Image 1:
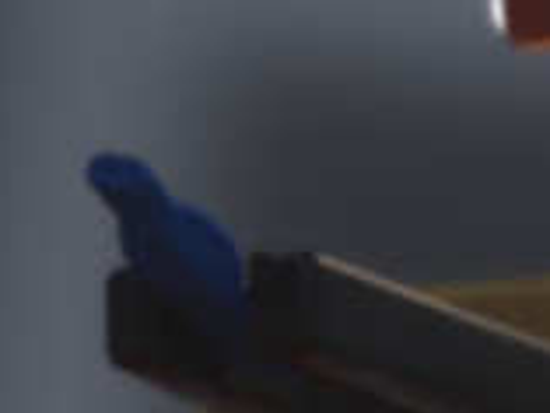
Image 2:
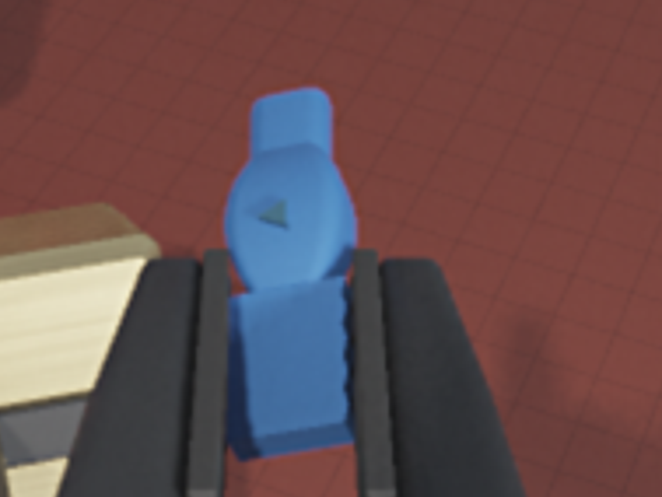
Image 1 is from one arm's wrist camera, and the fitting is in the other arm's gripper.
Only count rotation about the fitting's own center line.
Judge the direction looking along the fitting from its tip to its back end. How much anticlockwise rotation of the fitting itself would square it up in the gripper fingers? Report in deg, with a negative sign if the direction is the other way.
17
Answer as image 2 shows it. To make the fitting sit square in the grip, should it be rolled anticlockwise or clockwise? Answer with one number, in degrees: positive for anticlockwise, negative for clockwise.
-17
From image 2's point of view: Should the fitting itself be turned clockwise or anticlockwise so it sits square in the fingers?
Clockwise
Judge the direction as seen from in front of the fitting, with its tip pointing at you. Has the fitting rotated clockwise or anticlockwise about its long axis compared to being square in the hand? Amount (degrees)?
17 degrees clockwise
